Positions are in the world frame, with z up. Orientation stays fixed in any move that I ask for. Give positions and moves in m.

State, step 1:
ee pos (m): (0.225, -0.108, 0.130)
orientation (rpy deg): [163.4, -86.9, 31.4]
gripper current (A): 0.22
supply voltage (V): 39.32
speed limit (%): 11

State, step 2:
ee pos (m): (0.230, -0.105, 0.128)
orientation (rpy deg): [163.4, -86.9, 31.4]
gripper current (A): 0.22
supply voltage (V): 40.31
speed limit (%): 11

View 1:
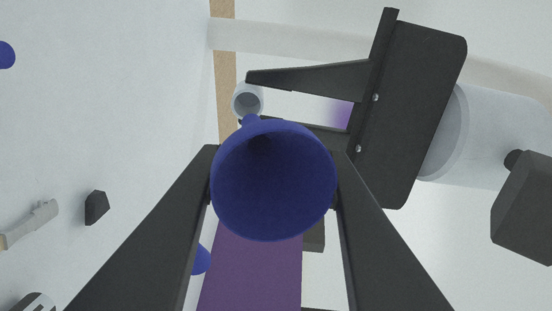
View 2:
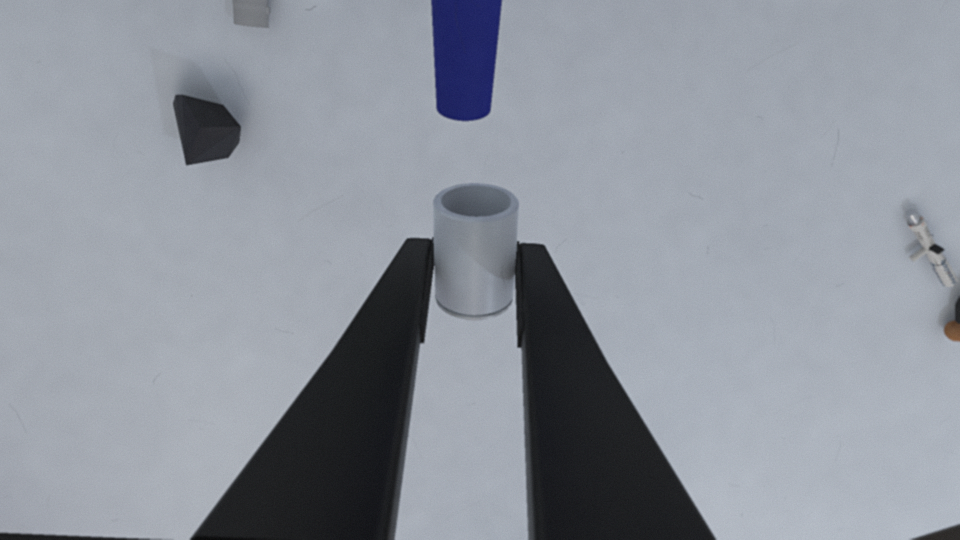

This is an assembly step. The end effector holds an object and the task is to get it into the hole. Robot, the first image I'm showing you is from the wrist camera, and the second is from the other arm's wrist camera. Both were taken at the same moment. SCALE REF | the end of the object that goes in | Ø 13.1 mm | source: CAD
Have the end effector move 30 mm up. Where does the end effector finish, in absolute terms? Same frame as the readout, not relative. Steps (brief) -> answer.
Now at (0.230, -0.105, 0.128)
Move by (0.000, 0.000, 0.030)
x: 0.230 + 0.000 = 0.230
y: -0.105 + 0.000 = -0.105
z: 0.128 + 0.030 = 0.158
So: (0.230, -0.105, 0.158)

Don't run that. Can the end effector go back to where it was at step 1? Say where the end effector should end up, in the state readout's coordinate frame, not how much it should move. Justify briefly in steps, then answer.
Now at (0.230, -0.105, 0.128)
Move by (-0.005, -0.003, 0.002)
x: 0.230 - 0.005 = 0.225
y: -0.105 - 0.003 = -0.108
z: 0.128 + 0.002 = 0.130
So: (0.225, -0.108, 0.130)
